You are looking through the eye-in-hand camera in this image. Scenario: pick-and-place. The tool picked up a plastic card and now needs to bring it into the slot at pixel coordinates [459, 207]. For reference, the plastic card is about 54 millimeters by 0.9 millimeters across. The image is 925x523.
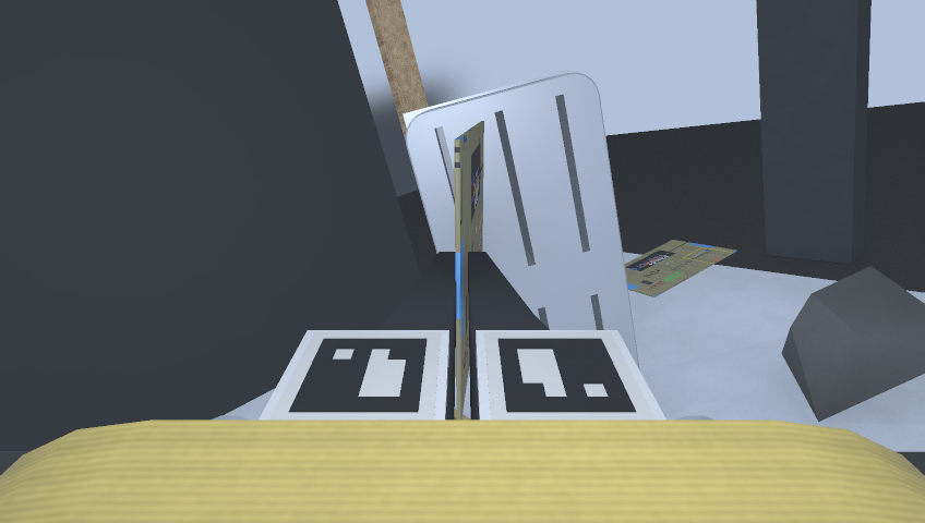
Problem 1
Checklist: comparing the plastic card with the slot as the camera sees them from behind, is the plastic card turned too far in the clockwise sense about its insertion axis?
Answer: Yes

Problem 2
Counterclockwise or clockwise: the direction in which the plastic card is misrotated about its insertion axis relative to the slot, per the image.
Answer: clockwise

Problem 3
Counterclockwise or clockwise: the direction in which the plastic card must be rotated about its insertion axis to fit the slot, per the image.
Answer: counterclockwise

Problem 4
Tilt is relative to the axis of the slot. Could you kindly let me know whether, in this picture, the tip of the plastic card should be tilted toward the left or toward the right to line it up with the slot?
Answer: The tip should be tilted toward the left.

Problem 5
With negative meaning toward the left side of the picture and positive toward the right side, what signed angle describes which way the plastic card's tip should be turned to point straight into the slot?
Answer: -8°

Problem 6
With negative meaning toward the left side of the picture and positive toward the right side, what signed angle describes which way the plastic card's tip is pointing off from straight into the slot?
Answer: +8°

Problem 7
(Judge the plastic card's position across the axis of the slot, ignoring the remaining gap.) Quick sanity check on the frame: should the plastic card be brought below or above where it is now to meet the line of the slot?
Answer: Below

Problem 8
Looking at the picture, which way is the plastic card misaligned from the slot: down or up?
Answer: Up

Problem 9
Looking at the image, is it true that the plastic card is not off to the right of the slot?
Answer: No
